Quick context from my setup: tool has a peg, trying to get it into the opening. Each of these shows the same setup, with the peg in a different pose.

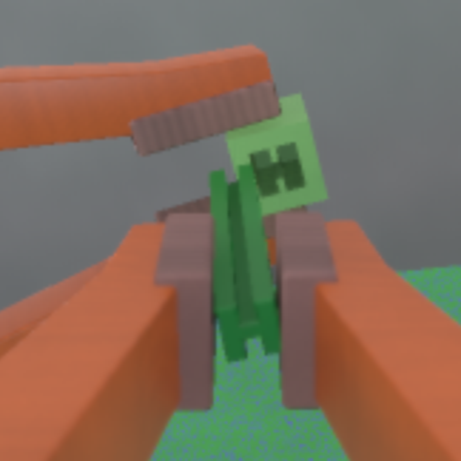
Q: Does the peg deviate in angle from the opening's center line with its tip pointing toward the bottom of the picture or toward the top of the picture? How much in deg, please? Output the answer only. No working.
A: 1° up
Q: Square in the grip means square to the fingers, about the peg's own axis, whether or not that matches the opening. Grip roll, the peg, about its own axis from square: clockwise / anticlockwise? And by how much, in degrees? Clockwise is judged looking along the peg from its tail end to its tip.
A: 11° anticlockwise
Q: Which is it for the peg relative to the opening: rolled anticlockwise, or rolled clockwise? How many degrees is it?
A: 3° clockwise

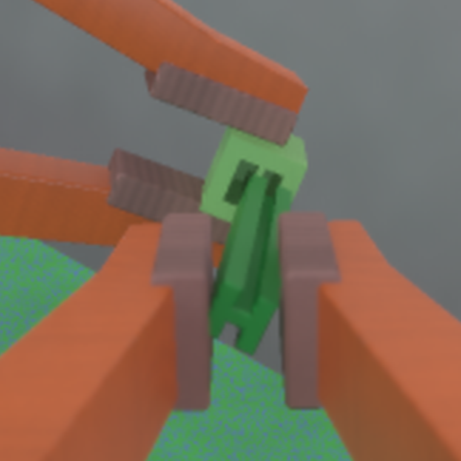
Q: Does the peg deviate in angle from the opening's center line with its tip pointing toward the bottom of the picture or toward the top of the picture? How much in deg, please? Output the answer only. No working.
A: 1° down
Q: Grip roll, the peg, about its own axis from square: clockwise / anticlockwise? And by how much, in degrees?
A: 26° clockwise
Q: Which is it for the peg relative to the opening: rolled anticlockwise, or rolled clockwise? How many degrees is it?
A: 3° clockwise

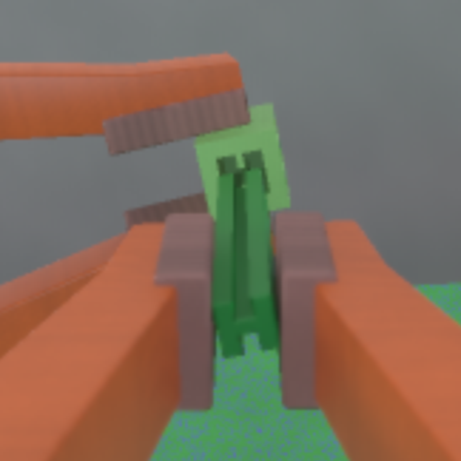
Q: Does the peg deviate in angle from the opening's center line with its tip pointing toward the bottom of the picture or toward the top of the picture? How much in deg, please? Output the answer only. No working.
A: 0°
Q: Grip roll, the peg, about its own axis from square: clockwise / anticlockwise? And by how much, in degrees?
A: 11° anticlockwise
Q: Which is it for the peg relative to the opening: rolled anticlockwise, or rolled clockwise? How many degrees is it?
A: 0°

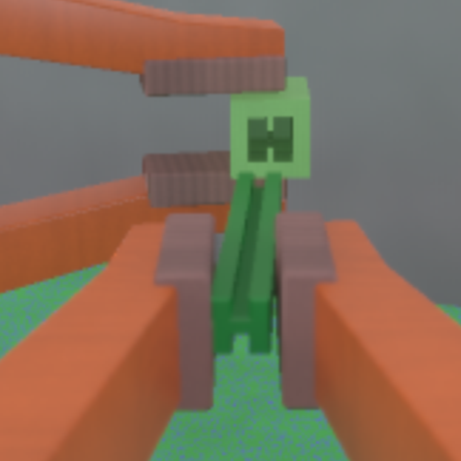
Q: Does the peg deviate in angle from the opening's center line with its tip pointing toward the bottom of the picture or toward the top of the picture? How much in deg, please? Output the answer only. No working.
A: 0°
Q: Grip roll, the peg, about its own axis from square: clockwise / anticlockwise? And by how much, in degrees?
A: 0°
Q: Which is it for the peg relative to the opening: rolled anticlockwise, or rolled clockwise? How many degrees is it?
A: 0°

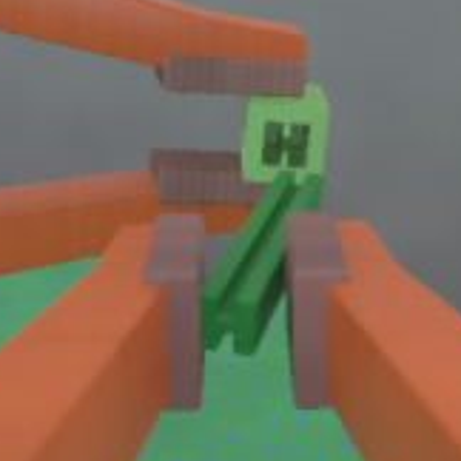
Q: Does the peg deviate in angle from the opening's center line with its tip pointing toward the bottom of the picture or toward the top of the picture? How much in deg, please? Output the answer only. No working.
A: 0°
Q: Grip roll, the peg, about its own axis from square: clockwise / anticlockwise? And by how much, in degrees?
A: 5° clockwise
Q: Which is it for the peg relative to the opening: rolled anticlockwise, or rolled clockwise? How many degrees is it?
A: 1° anticlockwise

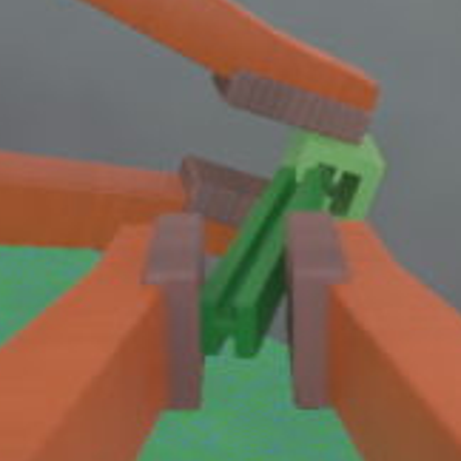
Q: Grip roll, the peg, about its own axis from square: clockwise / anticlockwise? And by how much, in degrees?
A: 0°
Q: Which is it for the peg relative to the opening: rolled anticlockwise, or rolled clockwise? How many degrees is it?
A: 21° anticlockwise

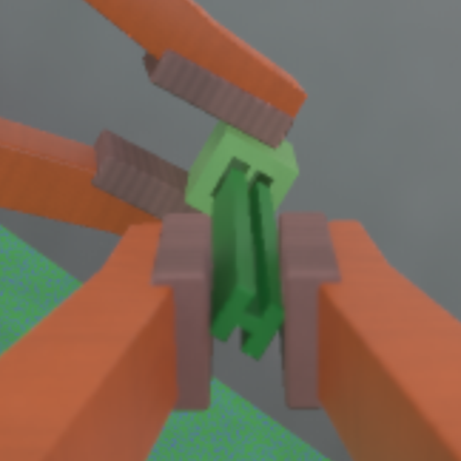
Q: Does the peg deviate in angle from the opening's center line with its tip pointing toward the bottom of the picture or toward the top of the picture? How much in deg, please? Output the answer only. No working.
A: 0°
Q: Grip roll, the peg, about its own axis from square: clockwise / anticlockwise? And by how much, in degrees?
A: 31° clockwise
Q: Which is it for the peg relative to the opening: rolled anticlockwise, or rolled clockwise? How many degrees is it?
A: 0°

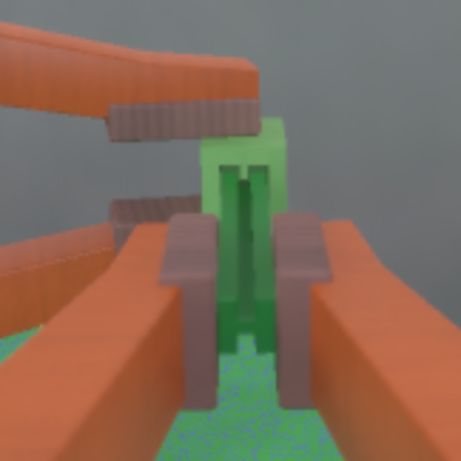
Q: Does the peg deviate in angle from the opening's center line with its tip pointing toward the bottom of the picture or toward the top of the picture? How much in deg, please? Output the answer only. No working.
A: 0°
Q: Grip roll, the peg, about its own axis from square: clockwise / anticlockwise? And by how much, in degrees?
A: 0°
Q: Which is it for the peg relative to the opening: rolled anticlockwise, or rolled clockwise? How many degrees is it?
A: 0°
